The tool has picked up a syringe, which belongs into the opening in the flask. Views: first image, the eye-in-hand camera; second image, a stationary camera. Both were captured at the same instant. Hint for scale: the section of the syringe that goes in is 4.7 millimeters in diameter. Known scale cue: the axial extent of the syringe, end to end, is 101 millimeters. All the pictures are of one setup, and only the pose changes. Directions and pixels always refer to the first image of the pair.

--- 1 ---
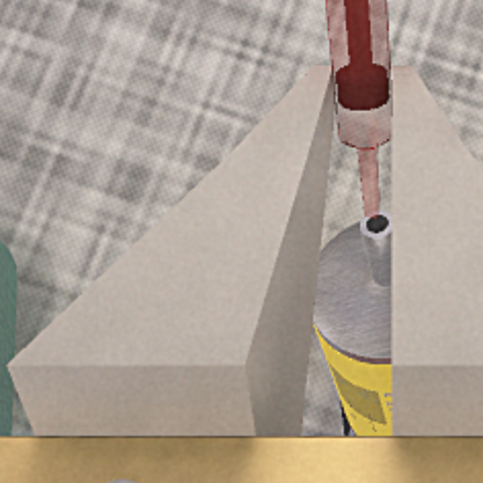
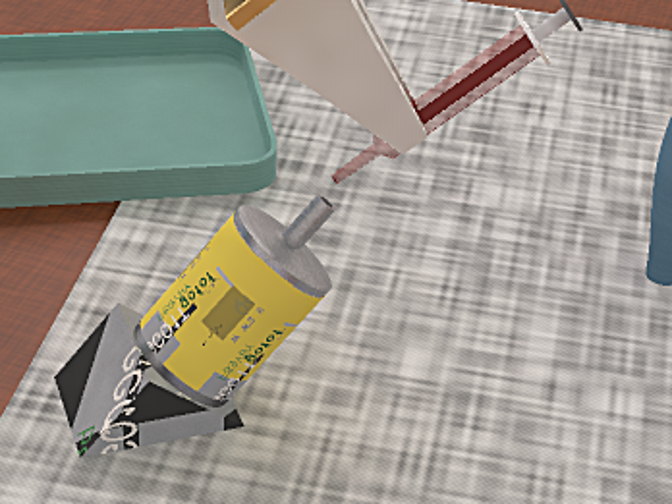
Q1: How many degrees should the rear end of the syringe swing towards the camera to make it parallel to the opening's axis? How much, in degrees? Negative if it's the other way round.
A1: 11

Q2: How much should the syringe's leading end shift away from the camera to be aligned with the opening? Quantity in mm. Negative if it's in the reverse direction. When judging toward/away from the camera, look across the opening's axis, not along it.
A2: 3.8

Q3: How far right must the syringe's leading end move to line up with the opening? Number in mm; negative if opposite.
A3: 0.7
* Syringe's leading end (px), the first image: (372,213)
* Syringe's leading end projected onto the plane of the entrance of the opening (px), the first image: (377,236)

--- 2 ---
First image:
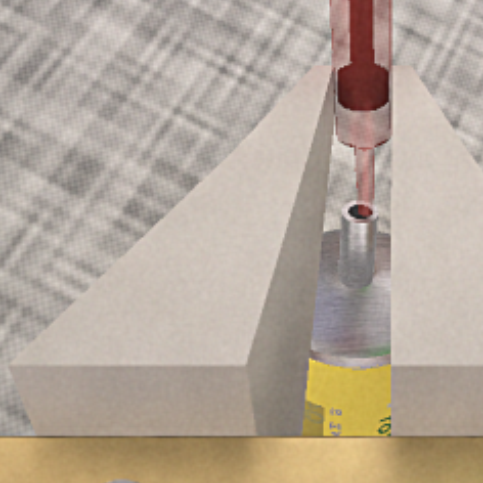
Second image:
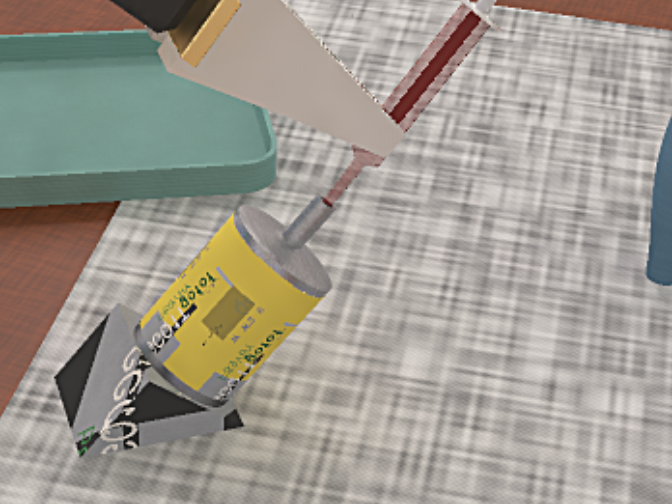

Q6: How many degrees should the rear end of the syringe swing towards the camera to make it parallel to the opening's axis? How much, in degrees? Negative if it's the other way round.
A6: -2

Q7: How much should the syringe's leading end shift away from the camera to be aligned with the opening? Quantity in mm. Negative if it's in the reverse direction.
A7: 0.1

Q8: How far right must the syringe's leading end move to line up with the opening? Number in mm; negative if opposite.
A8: -1.4
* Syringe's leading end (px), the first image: (365,211)
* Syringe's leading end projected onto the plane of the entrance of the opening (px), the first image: (365,212)

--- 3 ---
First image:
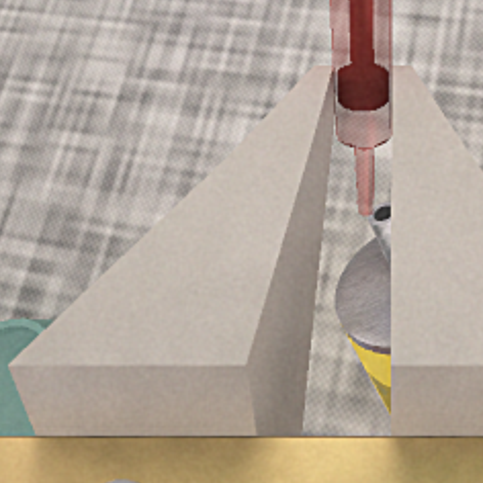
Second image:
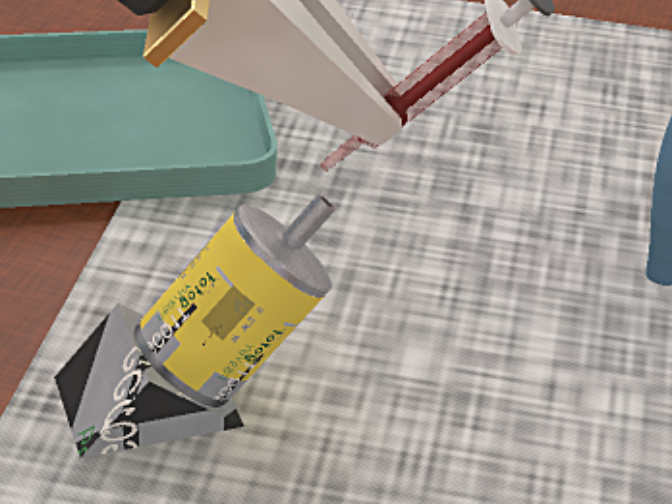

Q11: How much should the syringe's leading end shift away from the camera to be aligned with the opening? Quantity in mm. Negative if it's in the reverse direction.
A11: 9.0

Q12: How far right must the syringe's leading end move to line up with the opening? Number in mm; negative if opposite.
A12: 3.8
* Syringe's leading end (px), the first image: (365,211)
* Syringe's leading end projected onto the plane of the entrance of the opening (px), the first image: (379,240)

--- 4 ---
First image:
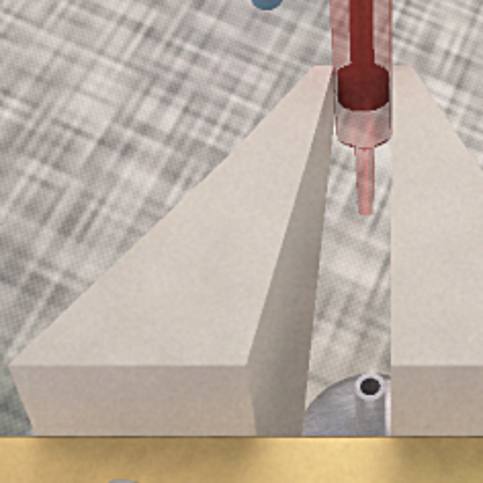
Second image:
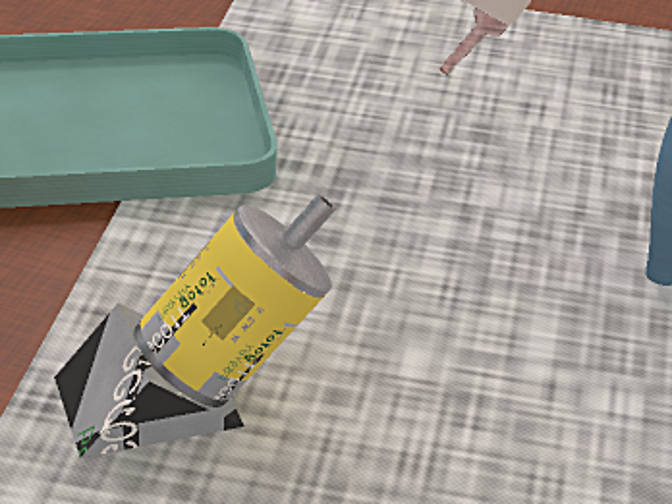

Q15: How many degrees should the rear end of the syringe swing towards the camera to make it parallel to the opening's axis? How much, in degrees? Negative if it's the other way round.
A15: 0

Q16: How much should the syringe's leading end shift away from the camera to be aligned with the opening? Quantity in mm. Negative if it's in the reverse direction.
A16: 0.0

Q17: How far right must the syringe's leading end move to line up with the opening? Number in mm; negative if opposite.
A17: 0.0
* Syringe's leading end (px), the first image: (365,211)
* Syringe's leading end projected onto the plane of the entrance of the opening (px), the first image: (370,386)
